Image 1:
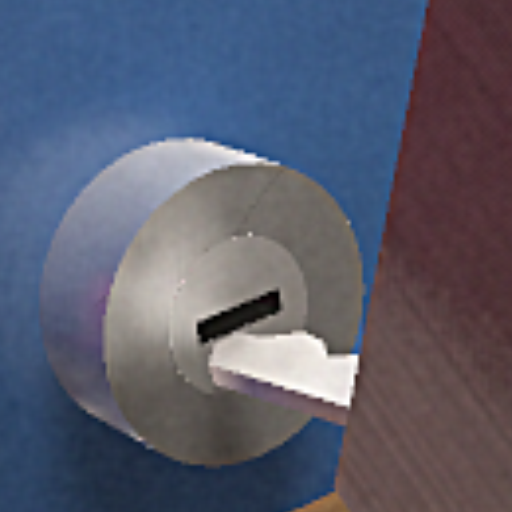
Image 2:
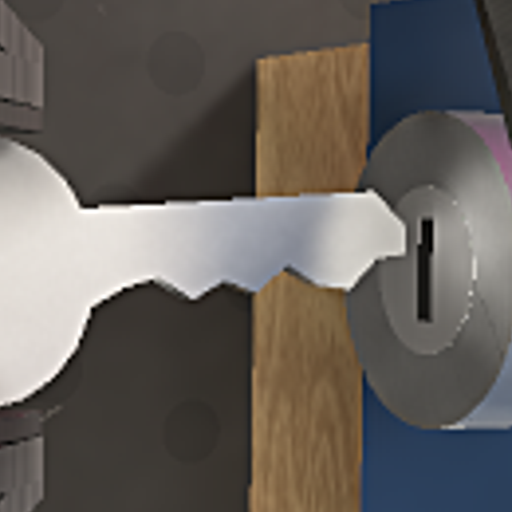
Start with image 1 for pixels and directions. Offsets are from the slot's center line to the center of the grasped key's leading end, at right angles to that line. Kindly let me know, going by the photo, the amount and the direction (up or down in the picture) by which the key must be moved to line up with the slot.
Up, 3 mm
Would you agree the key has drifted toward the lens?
Yes
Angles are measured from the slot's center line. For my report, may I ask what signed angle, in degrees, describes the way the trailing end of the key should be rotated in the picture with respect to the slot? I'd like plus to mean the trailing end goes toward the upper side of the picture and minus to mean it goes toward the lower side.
-5°
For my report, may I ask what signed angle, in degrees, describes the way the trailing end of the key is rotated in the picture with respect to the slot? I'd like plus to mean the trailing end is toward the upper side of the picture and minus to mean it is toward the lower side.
+5°
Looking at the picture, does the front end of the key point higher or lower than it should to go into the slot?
lower
